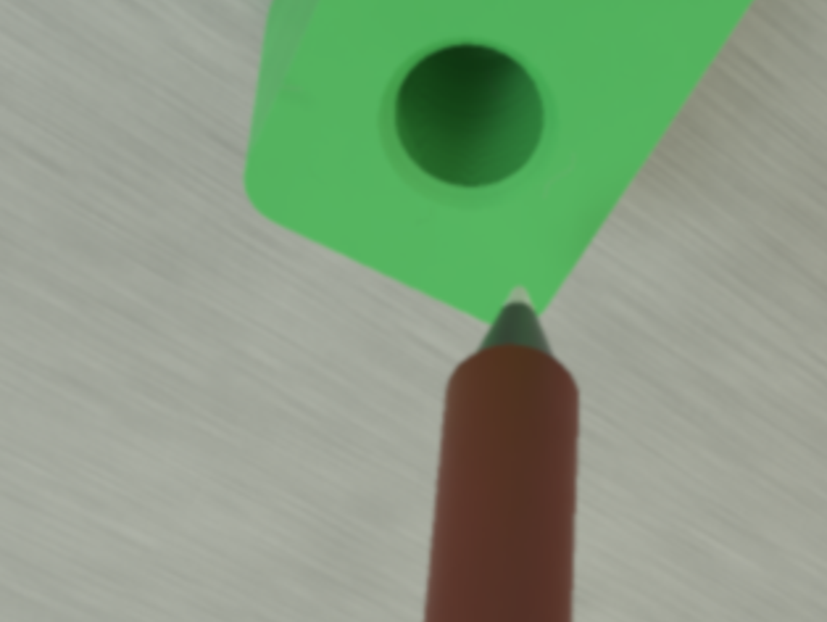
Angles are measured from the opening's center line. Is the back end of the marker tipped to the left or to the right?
left
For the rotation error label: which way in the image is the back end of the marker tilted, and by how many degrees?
Left, 2°
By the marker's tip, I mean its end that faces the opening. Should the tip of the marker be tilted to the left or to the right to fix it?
The tip should be tilted to the left.
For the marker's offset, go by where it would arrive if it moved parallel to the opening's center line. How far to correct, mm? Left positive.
6 mm
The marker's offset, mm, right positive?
6 mm
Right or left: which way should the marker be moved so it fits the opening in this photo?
left
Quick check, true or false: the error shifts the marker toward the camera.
False
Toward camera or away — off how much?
10 mm away from the camera.
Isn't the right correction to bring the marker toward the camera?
Yes
